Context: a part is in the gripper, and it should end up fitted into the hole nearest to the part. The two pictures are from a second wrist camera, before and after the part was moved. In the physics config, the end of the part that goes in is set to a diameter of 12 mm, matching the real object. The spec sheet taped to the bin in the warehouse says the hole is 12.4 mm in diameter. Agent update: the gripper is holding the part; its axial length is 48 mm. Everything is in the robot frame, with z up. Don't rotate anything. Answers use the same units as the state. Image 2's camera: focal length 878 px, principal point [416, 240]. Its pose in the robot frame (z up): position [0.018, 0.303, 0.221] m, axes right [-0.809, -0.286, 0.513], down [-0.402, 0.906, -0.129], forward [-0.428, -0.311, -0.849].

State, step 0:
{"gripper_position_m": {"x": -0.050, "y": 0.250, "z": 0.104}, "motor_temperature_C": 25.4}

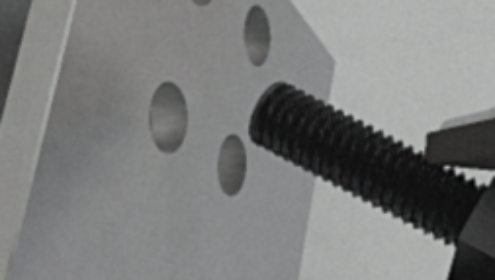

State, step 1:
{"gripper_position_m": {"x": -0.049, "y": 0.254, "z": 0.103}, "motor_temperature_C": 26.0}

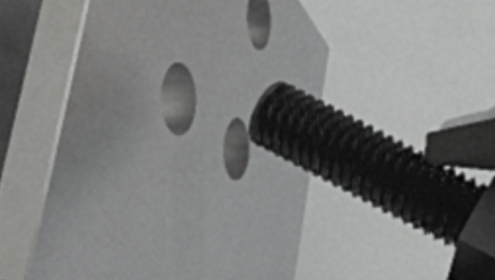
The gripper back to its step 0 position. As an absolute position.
{"x": -0.050, "y": 0.250, "z": 0.104}

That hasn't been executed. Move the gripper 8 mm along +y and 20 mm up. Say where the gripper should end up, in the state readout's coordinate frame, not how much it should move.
{"x": -0.049, "y": 0.262, "z": 0.123}
